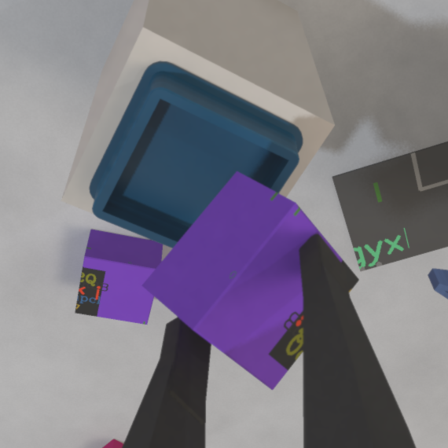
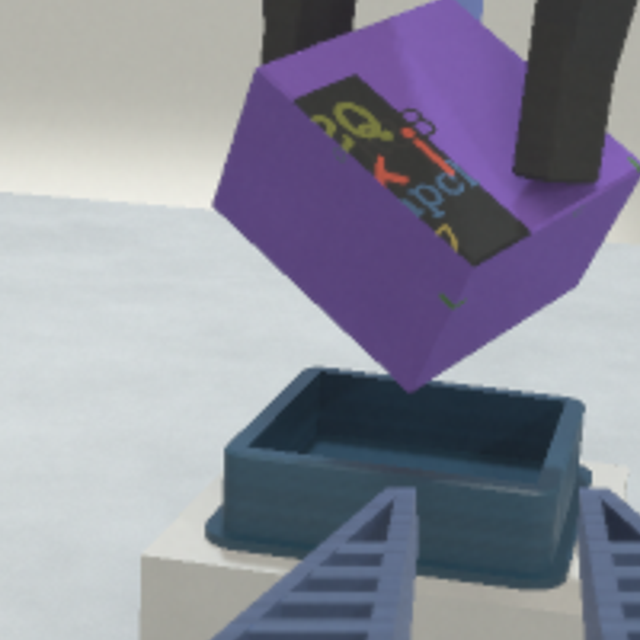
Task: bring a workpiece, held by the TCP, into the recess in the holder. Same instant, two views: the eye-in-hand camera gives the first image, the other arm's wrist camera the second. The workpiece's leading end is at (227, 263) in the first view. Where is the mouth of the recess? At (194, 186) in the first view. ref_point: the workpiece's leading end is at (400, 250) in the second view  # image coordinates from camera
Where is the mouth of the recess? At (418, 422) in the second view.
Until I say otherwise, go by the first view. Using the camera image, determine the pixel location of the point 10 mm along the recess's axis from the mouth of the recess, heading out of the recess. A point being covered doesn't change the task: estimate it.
(193, 207)
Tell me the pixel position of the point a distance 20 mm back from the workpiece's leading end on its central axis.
(282, 301)
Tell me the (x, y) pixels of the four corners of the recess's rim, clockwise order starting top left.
(160, 98), (289, 160), (223, 260), (102, 211)
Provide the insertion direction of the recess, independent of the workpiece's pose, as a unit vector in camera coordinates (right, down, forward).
[-0.06, -0.58, 0.81]
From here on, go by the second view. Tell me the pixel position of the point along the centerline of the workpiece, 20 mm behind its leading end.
(458, 122)
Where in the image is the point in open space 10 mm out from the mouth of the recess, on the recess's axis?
(423, 347)
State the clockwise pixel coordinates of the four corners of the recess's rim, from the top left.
(320, 371), (566, 401), (536, 484), (246, 447)
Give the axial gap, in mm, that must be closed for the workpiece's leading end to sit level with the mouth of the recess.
24.2 mm
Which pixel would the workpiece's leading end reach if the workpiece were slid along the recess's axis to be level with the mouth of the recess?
(387, 444)
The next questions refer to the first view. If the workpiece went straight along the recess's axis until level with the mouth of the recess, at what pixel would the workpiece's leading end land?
(225, 207)
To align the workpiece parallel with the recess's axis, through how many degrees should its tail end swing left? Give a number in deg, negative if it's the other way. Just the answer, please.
34
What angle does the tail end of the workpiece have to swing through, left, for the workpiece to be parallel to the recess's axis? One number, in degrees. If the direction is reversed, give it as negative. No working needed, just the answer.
34
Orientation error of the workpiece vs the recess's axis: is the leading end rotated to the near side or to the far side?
far side
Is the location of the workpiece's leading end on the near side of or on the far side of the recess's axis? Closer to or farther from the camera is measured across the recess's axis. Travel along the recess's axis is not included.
far side
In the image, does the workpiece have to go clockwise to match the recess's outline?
No.
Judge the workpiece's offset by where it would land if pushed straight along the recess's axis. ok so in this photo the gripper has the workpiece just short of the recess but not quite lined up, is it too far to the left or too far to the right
too far to the right
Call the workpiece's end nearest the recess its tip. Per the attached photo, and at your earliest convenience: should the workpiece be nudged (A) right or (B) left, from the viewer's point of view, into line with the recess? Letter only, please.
B
